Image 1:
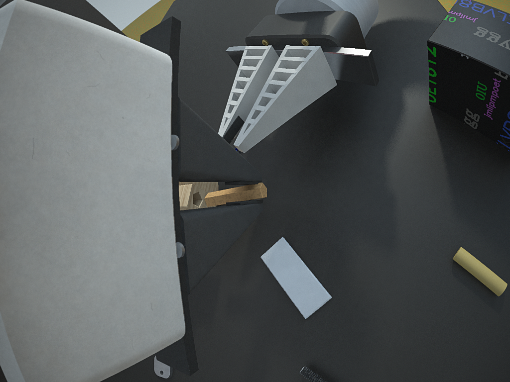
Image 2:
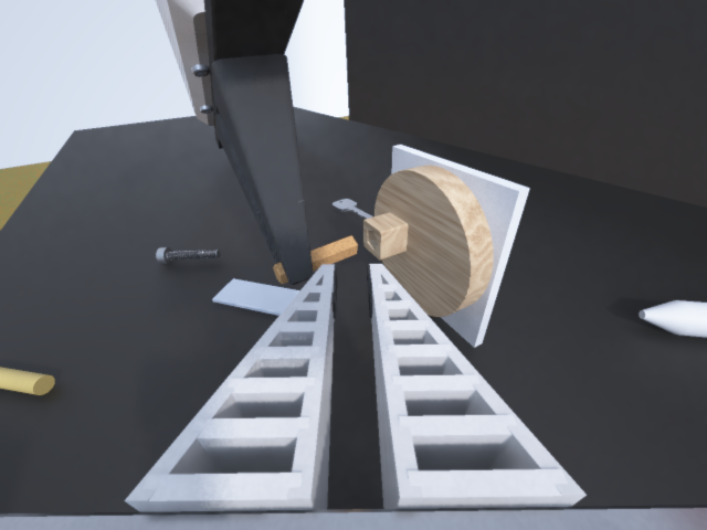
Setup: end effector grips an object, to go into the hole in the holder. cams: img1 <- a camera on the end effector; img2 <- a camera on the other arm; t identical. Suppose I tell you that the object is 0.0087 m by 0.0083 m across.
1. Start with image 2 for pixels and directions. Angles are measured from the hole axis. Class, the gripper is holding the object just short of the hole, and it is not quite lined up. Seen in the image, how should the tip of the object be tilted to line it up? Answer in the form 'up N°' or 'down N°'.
down 4°
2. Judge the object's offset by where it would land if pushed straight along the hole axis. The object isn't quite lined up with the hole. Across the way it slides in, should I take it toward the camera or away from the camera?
toward
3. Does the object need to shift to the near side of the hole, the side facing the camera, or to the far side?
near
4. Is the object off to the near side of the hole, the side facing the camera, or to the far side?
far
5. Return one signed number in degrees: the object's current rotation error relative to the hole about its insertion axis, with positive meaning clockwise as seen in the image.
-24
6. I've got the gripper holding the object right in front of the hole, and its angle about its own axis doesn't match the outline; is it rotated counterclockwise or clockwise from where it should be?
It's rotated 24° counterclockwise from where it should be.
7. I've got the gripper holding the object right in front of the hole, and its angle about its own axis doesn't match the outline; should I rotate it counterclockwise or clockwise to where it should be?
Rotate it 24° clockwise.
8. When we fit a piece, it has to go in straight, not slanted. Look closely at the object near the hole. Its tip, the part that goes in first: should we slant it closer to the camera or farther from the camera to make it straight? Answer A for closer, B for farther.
A
